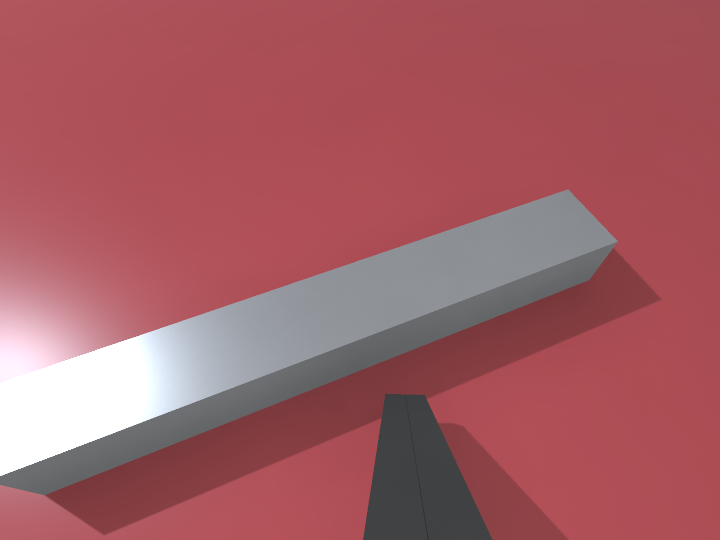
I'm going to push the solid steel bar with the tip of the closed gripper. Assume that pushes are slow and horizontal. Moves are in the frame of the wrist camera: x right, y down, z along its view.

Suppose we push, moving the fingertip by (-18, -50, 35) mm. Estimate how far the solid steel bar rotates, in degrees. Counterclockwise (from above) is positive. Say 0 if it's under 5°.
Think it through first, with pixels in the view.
The push goes from (403, 413) to (352, 264).
In the view, it goes mostly up.
The center of mass is at (336, 324). Projected to the push's height, it's at (337, 330).
The push's line passes right of the center of mass.
Pushing up, right of the center of mass, turns it counterclockwise.
Answer: 23

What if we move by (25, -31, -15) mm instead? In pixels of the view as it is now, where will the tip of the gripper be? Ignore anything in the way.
(492, 328)
